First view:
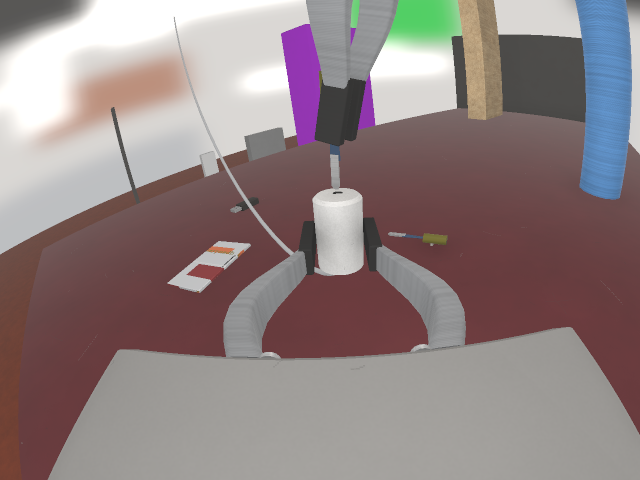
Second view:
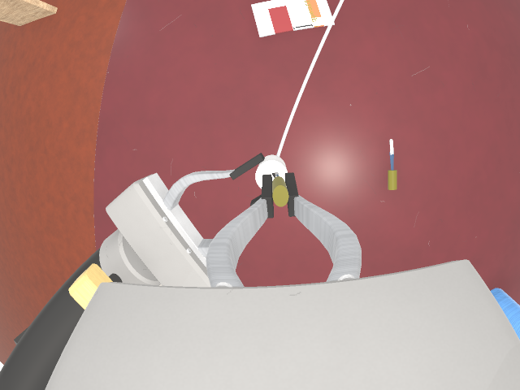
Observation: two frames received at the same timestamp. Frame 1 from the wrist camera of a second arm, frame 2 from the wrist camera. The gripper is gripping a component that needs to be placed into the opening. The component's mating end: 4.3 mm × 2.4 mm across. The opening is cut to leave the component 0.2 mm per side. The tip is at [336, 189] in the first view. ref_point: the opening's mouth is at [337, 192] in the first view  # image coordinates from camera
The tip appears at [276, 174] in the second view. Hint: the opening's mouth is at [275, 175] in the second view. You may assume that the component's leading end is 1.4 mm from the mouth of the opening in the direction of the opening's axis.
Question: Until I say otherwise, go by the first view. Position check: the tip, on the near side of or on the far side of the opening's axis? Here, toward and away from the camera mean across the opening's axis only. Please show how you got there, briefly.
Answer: Tip at [336, 189], opening at [337, 192]
Gap along the axis ≈ 1.4 mm
Pushed straight in, it lands at [336, 191]
Its miss has a component of 1.0 px to the far side
Scale that way ≈ 0.64 px/mm
Offset = 1.0 / 0.64 = 1.6 mm
Answer: Far side
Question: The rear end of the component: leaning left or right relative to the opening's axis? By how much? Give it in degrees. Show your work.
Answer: Tip at [336, 189]
20 mm back along its center line: [334, 148]
If it were straight, that would be at [334, 148]
The difference has a component of 0.7 px right
At about 2.13 px/mm, that's 0.7 / 2.13 = 0.3 mm
Its rear end leans asin(0.3 / 20) = 1° that way, so its tip points left
Answer: Right, 1 degree
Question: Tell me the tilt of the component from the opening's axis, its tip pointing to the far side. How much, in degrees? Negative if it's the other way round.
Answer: -1
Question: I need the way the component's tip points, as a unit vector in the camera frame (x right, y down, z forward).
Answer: [0.06, 0.90, 0.44]
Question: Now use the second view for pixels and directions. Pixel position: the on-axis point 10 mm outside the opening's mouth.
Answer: [275, 178]
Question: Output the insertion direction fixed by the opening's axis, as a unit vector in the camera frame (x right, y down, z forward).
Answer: [0.06, -0.27, 0.96]
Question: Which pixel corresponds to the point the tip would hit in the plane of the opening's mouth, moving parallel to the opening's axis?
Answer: [276, 173]
